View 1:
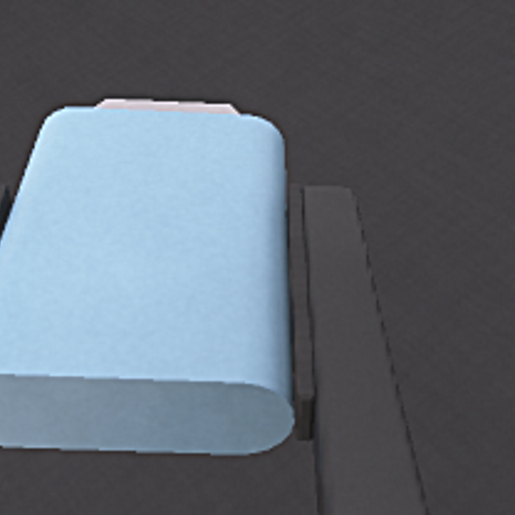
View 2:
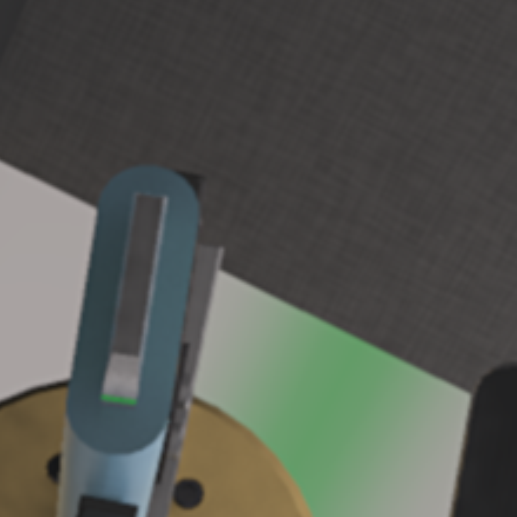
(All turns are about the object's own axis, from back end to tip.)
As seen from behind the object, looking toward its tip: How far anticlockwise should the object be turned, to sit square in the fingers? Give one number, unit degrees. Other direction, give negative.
3
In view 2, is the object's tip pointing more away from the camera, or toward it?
toward
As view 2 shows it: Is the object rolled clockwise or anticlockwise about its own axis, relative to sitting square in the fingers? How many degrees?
3 deg anticlockwise
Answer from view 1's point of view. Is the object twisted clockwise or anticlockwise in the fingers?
clockwise
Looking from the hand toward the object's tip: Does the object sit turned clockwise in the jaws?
yes
